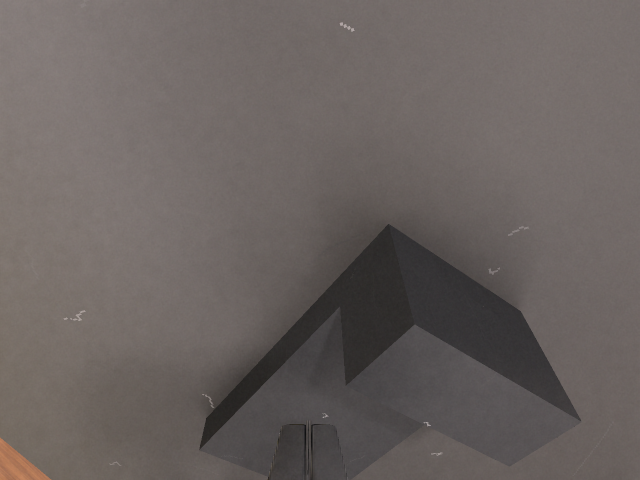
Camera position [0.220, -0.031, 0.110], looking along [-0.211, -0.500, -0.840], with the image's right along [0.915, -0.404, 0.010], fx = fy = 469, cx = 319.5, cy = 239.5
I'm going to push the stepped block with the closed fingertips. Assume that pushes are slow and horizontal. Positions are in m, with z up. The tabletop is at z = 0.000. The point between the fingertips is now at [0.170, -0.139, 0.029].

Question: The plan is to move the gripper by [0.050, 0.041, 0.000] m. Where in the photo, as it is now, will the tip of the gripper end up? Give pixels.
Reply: [438, 275]

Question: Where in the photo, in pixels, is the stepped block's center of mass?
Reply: [378, 377]

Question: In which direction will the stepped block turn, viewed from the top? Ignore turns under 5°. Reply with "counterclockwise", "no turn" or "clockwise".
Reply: clockwise

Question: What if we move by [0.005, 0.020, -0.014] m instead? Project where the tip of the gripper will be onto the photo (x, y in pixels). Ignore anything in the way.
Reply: [296, 352]
